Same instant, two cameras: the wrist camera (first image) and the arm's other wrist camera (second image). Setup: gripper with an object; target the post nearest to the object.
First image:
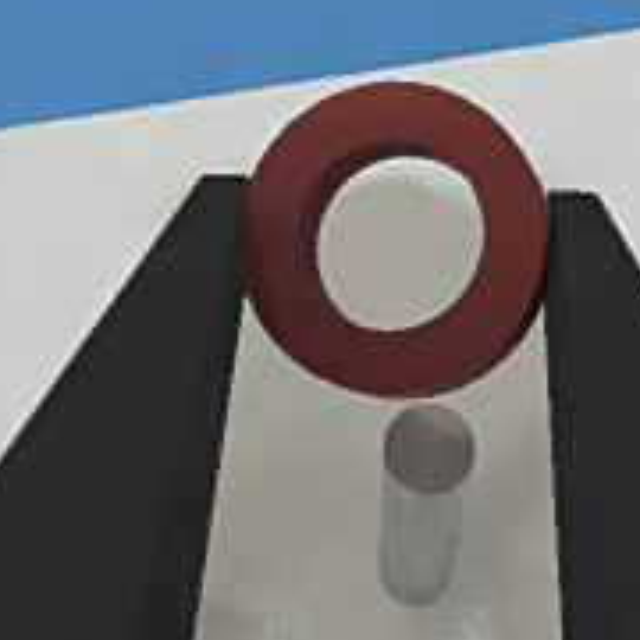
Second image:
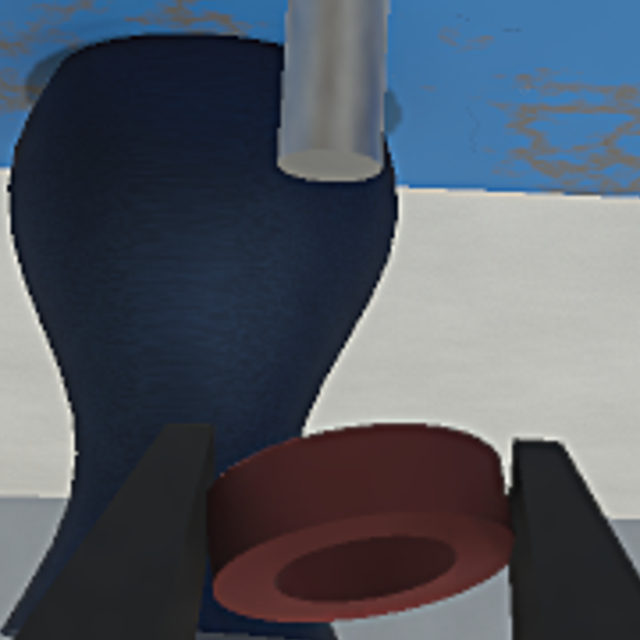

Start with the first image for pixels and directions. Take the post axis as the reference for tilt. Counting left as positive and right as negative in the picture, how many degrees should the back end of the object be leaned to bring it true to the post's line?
-10.1°
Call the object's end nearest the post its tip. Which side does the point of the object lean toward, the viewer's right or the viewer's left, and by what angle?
The viewer's right, 10.1°
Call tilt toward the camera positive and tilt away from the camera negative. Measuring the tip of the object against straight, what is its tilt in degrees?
-13.5°
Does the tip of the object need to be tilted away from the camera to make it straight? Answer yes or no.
no
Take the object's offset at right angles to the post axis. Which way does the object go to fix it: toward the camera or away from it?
Toward the camera, 7.7 mm.
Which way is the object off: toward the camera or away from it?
Away from the camera, 7.7 mm.
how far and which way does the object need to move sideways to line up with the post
2.7 mm right
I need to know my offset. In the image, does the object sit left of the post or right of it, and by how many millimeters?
Left of it, 2.7 mm
